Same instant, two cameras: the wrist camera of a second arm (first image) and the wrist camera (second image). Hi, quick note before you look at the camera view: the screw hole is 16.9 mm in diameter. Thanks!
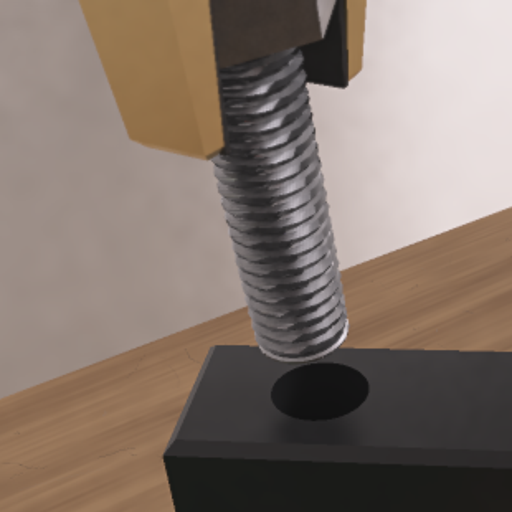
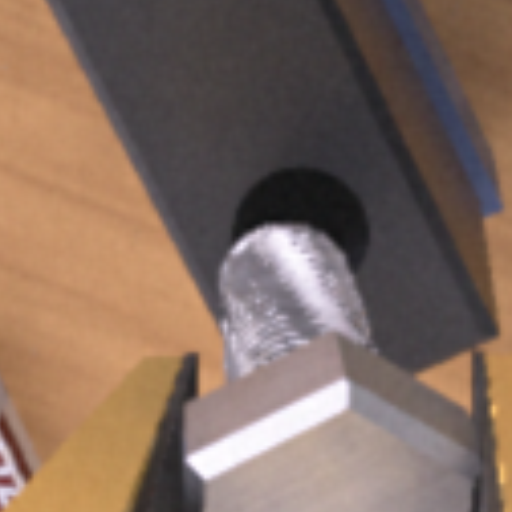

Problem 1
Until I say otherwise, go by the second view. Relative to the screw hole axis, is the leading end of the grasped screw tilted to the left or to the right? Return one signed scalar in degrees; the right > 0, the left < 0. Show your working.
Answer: Leading end at x=285, y=285
50 mm back along its center line: x=319, y=468
If it were straight, that would be at x=248, y=469
The difference has a component of 69.8 px to the right
At about 11.08 px/mm, that's 69.8 / 11.08 = 6.3 mm
Its tail end leans asin(6.3 / 50) = 7° that way, so its leading end points to the left
Final answer: -7

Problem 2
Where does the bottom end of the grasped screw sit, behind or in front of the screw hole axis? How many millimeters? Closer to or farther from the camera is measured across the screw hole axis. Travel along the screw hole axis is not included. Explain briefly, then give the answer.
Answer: The second view: leading end at x=285, y=285, screw hole at x=301, y=233
The first view: leading end at x=303, y=335, screw hole at x=320, y=390
Let g be the gap along the axis, d the offset away from the second view's camera, and s the offset to the right in the second view
s ≈ -0.6 mm
In the second view it looks 6.3 mm out along the axis: 0.3 g + 0.95 d = 6.3
In the first view it looks 9.4 mm out along the axis: 0.81 g + 0.44 d - 0.38 s = 9.4
Solving: g = 9.3 mm, d = 3.7 mm
Final answer: 3.7 mm behind

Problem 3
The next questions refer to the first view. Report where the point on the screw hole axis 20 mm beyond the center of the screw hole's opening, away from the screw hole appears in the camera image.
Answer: x=310, y=288

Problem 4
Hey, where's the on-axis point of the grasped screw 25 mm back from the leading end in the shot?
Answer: x=276, y=207

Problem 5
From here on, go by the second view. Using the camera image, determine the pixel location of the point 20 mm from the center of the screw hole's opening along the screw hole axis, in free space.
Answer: x=290, y=287

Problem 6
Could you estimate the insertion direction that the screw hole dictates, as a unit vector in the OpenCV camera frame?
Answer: [-0.03, -0.21, 0.98]

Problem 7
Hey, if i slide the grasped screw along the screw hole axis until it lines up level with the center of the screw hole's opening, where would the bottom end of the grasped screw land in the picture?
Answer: x=290, y=260

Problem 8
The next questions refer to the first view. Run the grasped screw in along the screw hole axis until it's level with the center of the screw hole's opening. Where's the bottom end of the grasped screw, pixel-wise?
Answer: x=308, y=380
